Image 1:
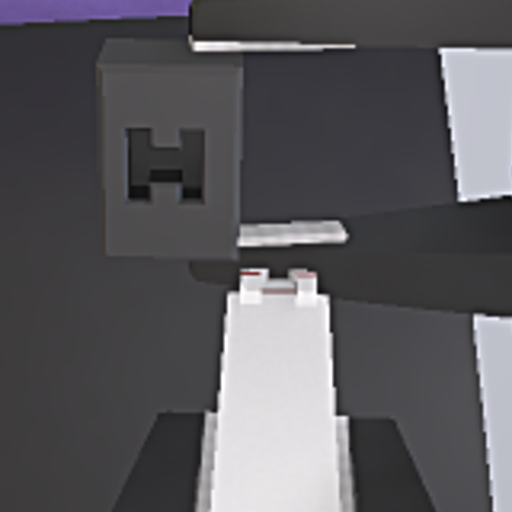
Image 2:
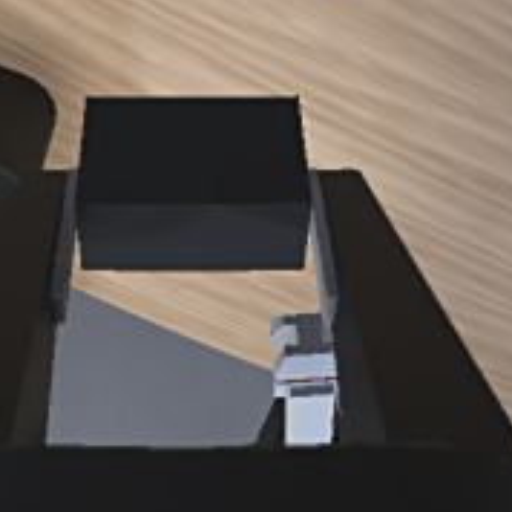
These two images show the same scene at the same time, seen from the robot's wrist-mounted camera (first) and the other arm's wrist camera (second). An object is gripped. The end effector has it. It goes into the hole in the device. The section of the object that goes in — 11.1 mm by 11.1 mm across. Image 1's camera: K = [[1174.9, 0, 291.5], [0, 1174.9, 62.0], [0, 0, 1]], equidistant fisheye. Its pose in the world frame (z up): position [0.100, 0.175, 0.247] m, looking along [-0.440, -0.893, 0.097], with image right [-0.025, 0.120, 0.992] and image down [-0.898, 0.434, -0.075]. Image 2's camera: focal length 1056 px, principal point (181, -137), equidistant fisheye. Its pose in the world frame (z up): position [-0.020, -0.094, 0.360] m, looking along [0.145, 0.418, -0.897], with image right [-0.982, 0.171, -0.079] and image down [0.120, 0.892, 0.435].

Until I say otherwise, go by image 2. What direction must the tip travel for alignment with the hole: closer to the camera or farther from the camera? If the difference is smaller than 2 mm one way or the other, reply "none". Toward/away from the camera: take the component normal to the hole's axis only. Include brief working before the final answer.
Image 2: tip at (309, 333), hole at (190, 216)
Image 1: tip at (277, 290), hole at (164, 167)
Let g be the gap along the axis, d the offset away from image 2's camera, and s the offset to the right in image 2
s ≈ 19.0 mm
In image 2 it looks 17.8 mm out along the axis: 0.66 g - 0.75 d + 0.07 s = 17.8
In image 1 it looks 19.9 mm across the axis (right is positive): -0.97 d + 0.23 s = 19.9
Solving: g = 6.8 mm, d = -16.0 mm
Answer: farther
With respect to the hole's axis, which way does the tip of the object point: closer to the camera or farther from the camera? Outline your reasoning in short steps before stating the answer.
Tip at (309, 333)
30 mm back along its center line: (307, 424)
If it were straight, that would be at (293, 431)
The difference has a component of 7.7 px farther from the camera
At about 4.91 px/mm, that's 7.7 / 4.91 = 1.6 mm
Its tail end leans asin(1.6 / 30) = 3° that way, so its tip points closer to the camera
Answer: closer
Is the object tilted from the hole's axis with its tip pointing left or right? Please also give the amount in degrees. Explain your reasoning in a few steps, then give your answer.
Tip at (309, 333)
30 mm back along its center line: (307, 424)
If it were straight, that would be at (293, 431)
The difference has a component of 13.5 px right
At about 5.92 px/mm, that's 13.5 / 5.92 = 2.3 mm
Its tail end leans asin(2.3 / 30) = 4° that way, so its tip points left
Answer: 4° left
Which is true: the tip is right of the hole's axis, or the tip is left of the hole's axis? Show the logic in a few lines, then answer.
Tip at (309, 333), hole at (190, 216)
Gap along the axis ≈ 7.1 mm
Pushed straight in, it lands at (313, 306)
Its miss has a component of 128.6 px right
Scale that way ≈ 6.76 px/mm
Offset = 128.6 / 6.76 = 19.0 mm
Answer: right
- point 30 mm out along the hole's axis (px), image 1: (152, 249)
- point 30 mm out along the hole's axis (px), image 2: (189, 327)
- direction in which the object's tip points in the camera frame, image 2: [-0.08, -0.84, -0.53]
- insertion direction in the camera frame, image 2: [0.00, -0.87, -0.49]
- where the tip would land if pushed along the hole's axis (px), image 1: (276, 270)
